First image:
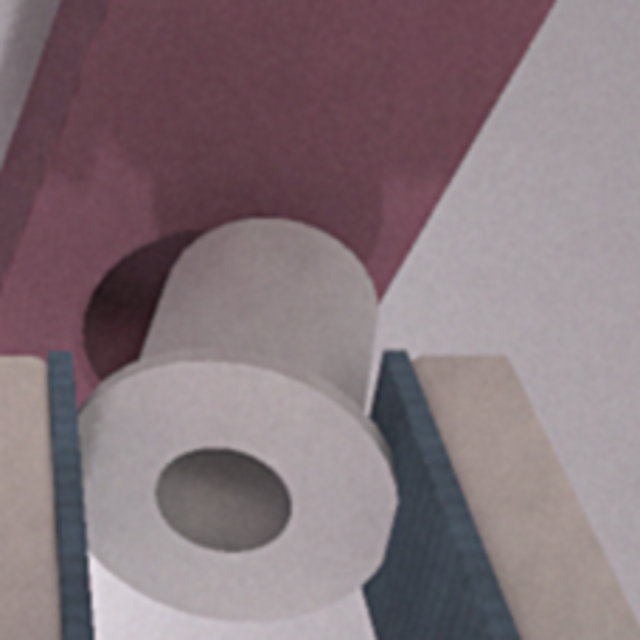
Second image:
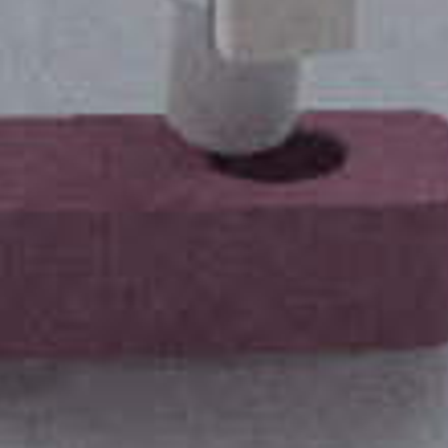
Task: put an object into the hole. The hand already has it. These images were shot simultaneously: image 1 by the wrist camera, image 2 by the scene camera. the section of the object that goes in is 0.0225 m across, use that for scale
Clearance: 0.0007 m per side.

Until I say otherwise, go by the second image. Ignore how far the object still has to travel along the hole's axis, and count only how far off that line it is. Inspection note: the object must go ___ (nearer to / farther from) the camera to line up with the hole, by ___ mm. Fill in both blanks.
Nearer to, 5.3 mm

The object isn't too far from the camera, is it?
Yes, it is.

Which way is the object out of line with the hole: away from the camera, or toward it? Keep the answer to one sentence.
It is out of line away from the camera.

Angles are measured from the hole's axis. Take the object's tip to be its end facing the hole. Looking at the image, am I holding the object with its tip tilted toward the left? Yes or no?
Yes

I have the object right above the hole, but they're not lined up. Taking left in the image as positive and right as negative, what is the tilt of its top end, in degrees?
-7°

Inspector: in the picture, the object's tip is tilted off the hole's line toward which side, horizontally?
Left

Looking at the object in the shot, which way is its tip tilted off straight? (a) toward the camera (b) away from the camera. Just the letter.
b

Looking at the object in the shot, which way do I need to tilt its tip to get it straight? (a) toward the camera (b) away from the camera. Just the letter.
a

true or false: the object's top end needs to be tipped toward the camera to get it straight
false

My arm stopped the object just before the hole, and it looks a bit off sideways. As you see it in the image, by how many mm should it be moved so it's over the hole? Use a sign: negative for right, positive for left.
-7.9 mm
